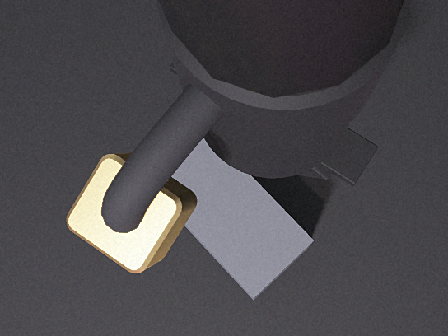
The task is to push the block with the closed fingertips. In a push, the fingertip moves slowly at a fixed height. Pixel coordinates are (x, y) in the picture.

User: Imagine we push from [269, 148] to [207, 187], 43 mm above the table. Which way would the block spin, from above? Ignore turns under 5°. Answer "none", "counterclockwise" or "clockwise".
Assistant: counterclockwise
